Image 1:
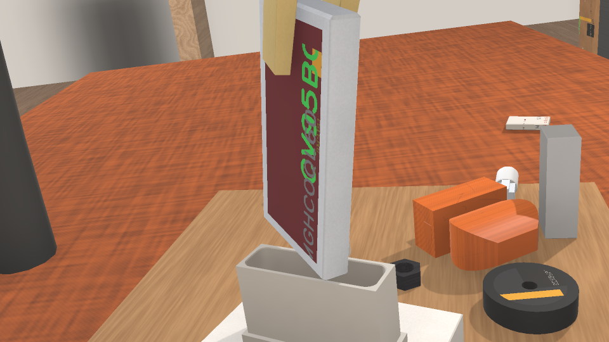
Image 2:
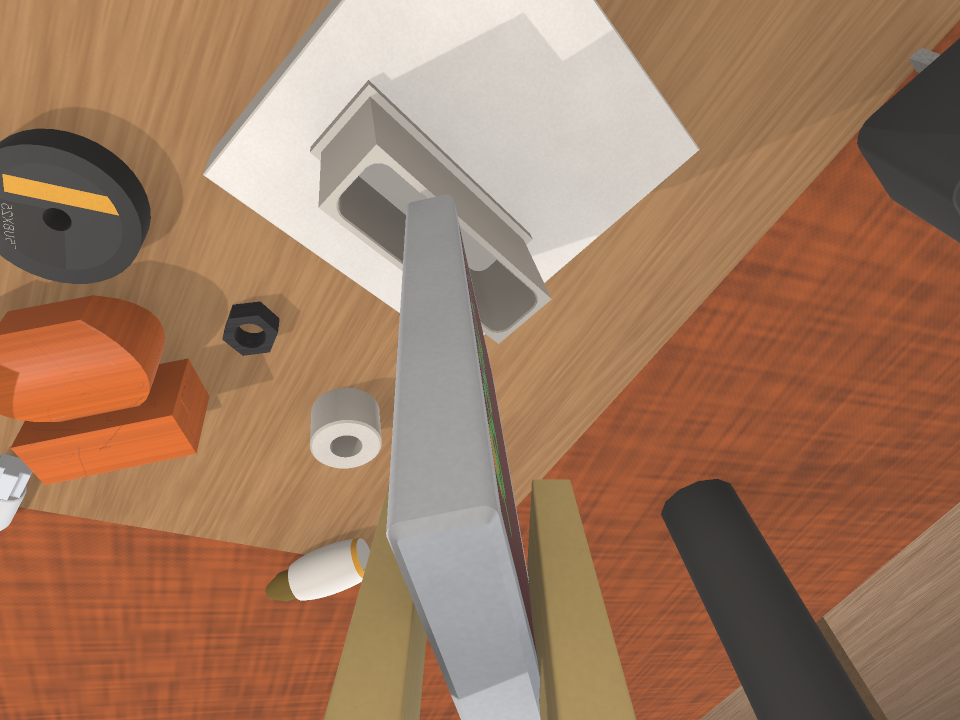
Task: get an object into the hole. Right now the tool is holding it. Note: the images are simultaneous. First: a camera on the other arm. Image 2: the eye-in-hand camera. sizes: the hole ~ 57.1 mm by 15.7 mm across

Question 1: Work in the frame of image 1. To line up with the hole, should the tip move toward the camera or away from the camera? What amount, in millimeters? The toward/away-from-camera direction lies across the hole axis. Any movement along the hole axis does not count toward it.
toward, 7.9 mm
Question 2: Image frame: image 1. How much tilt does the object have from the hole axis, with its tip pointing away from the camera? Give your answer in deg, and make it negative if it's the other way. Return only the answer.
+6
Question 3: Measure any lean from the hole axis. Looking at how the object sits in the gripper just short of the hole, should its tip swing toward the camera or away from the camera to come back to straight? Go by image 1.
Its tip should swing 6° toward the camera.
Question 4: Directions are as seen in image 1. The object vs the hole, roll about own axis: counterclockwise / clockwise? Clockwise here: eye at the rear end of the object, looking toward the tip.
clockwise
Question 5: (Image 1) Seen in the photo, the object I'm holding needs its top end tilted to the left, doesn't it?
Yes
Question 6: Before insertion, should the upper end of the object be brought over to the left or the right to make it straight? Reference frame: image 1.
left
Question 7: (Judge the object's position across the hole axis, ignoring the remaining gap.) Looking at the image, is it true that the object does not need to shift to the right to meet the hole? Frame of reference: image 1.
No
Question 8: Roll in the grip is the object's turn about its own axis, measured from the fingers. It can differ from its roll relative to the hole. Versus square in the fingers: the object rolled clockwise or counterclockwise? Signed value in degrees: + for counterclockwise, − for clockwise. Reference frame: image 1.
+11
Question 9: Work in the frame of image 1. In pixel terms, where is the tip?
[302, 243]
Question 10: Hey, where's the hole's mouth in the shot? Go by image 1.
[313, 265]
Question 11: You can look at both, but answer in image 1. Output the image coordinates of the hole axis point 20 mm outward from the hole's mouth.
[306, 219]
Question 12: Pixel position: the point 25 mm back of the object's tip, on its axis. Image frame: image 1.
[303, 189]
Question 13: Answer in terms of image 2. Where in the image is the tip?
[453, 299]
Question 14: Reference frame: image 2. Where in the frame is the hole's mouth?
[445, 257]
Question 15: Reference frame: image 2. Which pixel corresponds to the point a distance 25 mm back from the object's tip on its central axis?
[458, 352]
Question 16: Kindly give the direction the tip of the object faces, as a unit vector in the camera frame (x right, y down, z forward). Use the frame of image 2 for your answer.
[-0.08, -0.53, 0.84]
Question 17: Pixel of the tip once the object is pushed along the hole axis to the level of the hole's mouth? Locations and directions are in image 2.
[450, 286]
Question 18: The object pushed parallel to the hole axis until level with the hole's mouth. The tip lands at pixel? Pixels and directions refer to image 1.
[304, 256]
